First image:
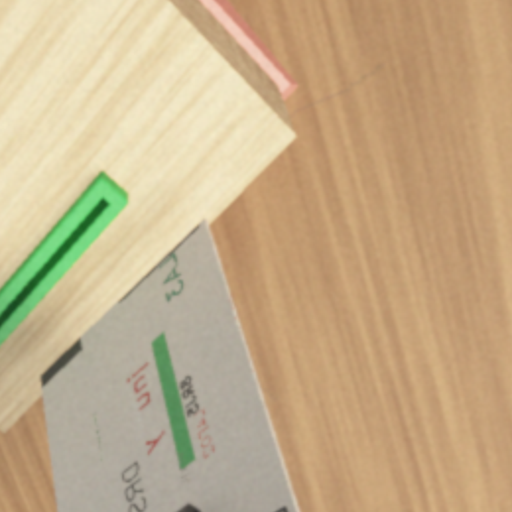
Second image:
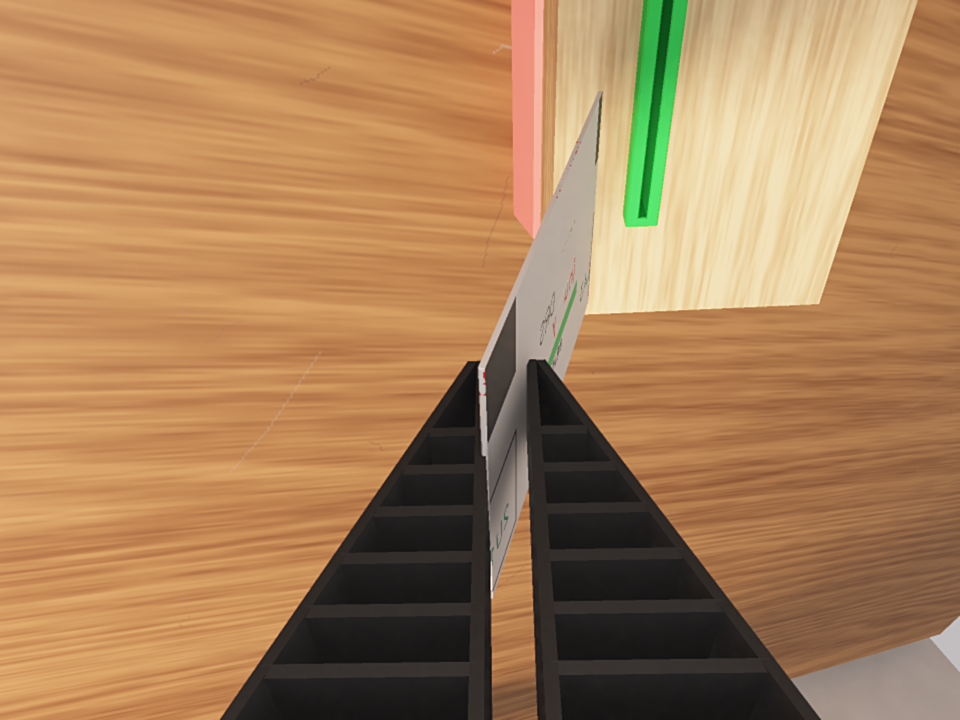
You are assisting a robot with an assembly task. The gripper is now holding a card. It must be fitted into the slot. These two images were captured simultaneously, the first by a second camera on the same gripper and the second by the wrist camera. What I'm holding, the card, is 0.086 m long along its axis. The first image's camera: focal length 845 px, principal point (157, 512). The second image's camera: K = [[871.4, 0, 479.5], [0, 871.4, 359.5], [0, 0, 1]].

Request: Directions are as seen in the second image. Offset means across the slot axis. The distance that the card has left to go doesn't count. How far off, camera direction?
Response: 11 mm too far from the camera.

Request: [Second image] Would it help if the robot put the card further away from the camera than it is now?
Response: No

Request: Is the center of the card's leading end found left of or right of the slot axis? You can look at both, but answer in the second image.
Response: Left

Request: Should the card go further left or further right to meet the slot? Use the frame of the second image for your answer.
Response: right

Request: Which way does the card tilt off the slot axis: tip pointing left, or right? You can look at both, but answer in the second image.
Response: Right

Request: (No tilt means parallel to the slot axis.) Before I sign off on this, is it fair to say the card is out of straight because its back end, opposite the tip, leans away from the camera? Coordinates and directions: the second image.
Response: No
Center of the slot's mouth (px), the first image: (28, 289)
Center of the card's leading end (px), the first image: (116, 303)
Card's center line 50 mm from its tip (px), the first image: (156, 489)
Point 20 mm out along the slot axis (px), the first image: (17, 333)
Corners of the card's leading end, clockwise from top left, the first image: (43, 371), (198, 221), (201, 224), (46, 372)
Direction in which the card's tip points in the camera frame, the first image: [-0.17, -0.82, 0.54]
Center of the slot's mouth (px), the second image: (654, 115)
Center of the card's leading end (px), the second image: (593, 205)
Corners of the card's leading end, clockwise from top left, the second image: (598, 96), (602, 97), (588, 297), (585, 296)
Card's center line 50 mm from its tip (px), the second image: (540, 349)
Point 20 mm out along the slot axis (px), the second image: (671, 167)
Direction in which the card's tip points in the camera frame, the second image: [0.28, -0.65, 0.71]
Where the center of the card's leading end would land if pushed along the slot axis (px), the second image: (587, 178)
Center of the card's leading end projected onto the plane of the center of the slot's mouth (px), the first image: (118, 280)
